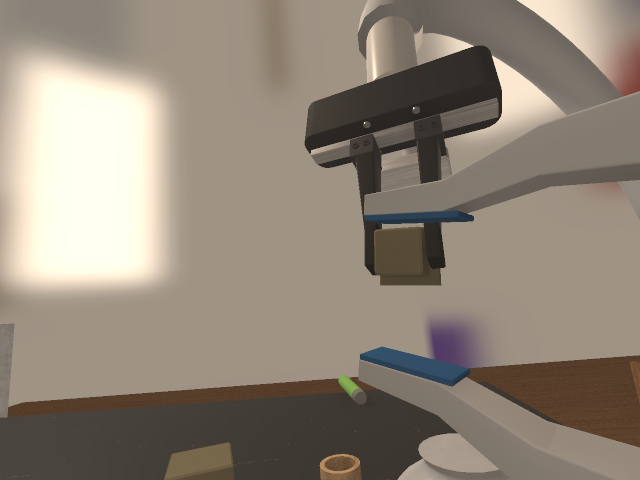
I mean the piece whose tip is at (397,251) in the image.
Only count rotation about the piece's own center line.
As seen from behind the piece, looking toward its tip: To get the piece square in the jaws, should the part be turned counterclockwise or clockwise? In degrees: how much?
Clockwise, 5°

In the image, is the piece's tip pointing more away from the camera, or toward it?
Toward

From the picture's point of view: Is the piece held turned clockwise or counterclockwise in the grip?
Clockwise

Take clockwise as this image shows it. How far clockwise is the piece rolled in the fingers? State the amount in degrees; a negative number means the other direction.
5
